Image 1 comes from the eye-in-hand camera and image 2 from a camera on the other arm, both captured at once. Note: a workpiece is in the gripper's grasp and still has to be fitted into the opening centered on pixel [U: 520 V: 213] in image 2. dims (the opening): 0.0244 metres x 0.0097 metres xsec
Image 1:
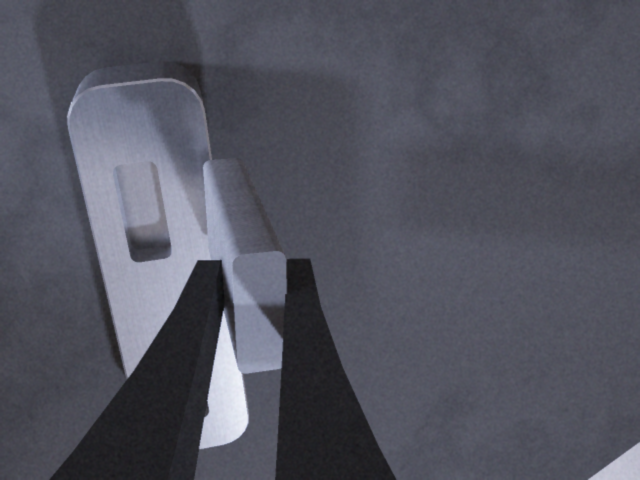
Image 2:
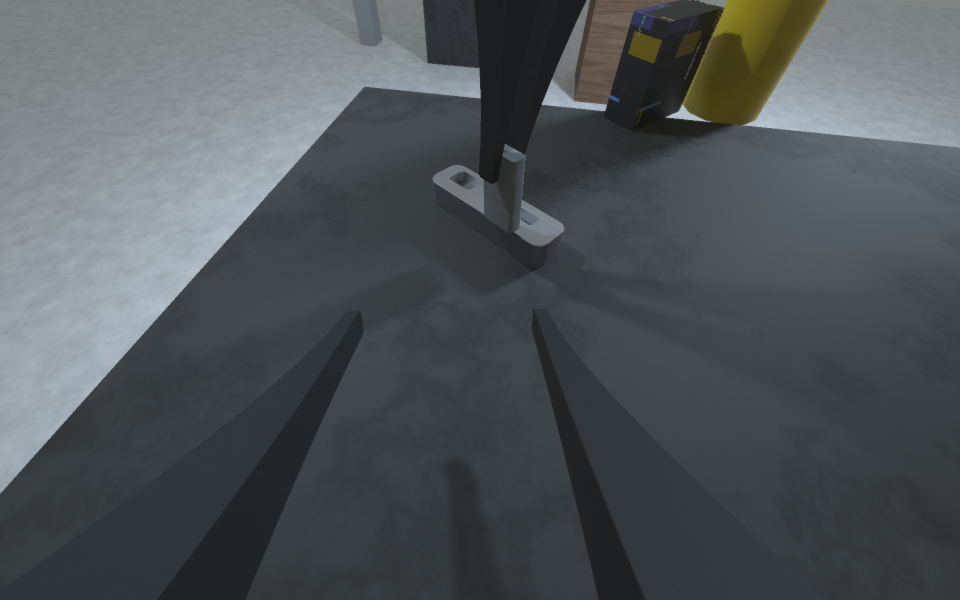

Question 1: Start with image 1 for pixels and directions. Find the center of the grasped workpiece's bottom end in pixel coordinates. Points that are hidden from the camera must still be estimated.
(226, 208)
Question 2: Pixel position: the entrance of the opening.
(143, 213)
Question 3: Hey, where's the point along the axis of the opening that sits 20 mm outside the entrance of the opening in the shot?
(141, 250)
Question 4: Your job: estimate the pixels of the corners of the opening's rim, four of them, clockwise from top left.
(111, 166), (155, 160), (173, 257), (131, 263)
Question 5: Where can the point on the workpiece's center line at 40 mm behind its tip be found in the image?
(254, 295)
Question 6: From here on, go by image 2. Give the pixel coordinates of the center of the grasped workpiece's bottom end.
(501, 221)
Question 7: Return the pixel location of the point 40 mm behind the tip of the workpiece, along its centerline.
(503, 161)
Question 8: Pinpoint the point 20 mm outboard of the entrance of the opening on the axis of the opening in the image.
(524, 186)
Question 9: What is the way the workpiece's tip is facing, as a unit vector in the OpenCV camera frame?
[0.02, 0.61, 0.79]
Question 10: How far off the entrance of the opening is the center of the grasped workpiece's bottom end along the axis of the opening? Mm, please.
4.2 mm
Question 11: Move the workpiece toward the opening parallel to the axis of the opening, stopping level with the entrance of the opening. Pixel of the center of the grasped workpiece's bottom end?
(501, 226)
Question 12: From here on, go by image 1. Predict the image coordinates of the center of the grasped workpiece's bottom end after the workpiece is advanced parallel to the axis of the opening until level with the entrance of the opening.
(224, 201)
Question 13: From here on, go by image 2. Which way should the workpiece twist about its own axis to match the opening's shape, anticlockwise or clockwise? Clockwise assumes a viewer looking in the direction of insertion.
Anticlockwise
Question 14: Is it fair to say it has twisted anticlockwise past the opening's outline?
No
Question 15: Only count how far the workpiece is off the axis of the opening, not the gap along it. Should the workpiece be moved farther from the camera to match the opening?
Yes
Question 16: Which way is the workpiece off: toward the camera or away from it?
Toward the camera, 14.9 mm.
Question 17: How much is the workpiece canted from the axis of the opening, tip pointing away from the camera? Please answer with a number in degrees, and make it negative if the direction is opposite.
1
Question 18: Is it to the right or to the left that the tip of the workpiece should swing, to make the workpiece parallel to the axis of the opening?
Left
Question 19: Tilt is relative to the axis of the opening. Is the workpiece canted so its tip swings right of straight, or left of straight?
Right
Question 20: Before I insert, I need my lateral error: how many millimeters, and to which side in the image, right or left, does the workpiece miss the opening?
11.2 mm, left
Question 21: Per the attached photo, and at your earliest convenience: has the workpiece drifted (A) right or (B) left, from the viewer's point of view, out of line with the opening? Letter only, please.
B
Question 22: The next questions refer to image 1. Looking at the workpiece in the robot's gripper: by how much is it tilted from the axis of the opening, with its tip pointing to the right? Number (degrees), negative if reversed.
-3
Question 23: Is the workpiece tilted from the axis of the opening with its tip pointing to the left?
Yes
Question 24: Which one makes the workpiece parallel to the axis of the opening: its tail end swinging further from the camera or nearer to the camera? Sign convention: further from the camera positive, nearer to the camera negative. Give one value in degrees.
-1
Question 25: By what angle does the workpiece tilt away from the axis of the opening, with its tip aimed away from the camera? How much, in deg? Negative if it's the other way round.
-1
